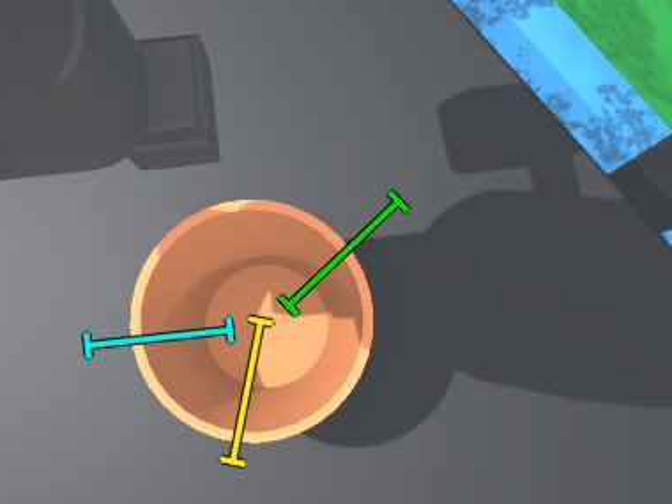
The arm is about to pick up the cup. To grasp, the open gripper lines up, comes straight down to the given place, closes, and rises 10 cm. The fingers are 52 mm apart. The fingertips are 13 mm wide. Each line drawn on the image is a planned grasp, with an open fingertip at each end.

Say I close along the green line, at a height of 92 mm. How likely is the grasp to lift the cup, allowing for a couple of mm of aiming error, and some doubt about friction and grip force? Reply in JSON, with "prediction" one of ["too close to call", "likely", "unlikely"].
{"prediction": "unlikely"}
